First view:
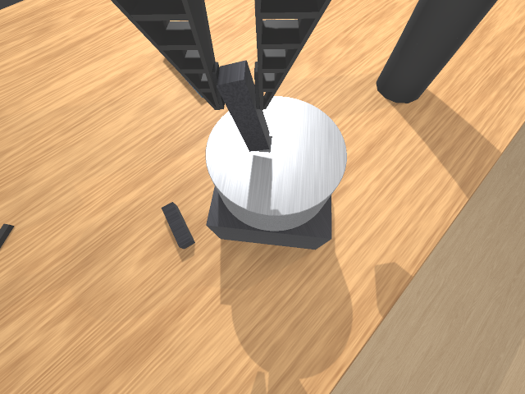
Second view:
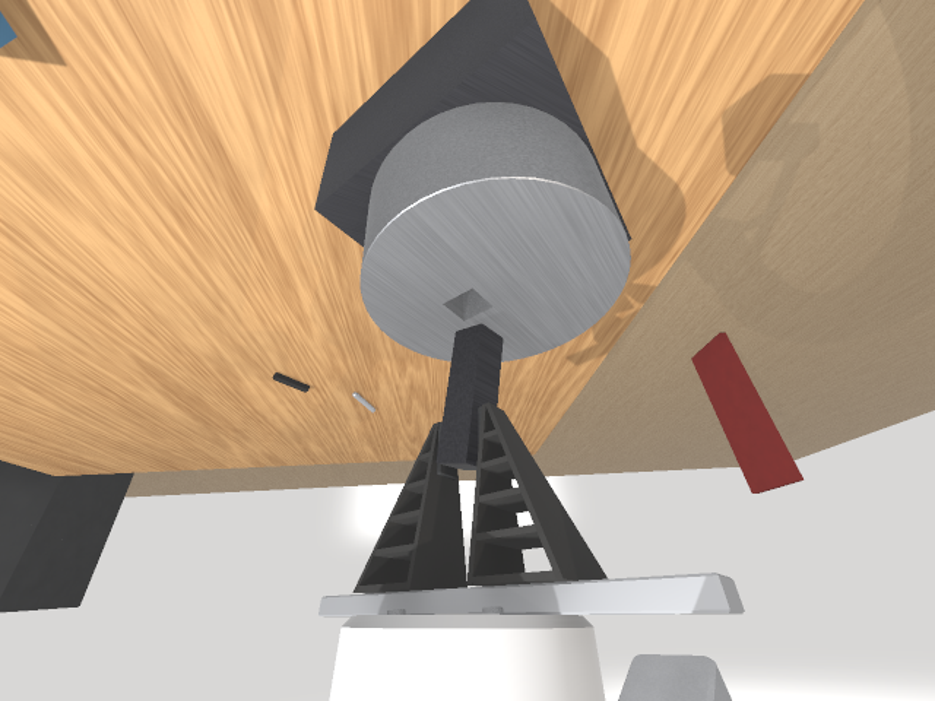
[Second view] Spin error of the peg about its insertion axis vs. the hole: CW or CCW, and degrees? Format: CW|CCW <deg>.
CCW 5
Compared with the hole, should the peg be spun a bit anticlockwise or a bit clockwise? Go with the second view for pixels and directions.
clockwise
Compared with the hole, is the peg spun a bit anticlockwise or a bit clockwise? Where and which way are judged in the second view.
anticlockwise
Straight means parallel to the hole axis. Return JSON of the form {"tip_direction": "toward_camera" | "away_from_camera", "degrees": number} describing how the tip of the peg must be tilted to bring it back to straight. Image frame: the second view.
{"tip_direction": "away_from_camera", "degrees": 7}
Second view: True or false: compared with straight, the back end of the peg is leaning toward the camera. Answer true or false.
false
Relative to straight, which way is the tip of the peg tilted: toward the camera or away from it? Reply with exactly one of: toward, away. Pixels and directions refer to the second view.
toward
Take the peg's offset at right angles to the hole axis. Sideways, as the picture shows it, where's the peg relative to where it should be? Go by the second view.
Too far right
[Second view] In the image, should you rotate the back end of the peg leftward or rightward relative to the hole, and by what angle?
Rightward, 11°
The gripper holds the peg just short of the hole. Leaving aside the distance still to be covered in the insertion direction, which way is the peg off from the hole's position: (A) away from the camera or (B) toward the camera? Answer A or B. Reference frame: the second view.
A
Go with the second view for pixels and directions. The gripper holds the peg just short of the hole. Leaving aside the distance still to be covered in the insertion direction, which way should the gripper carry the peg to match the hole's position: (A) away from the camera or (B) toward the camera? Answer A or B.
B
